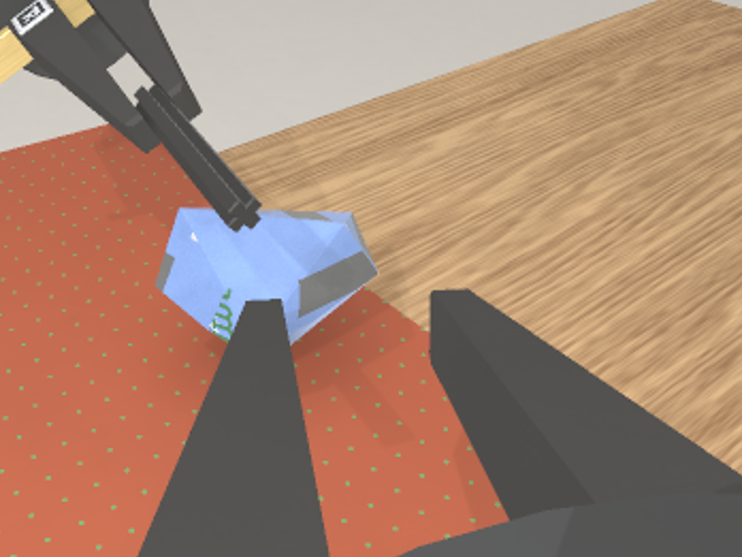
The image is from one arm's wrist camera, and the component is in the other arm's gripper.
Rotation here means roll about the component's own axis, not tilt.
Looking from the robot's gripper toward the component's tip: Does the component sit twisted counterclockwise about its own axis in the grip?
no
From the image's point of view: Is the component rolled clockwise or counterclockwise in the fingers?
counterclockwise
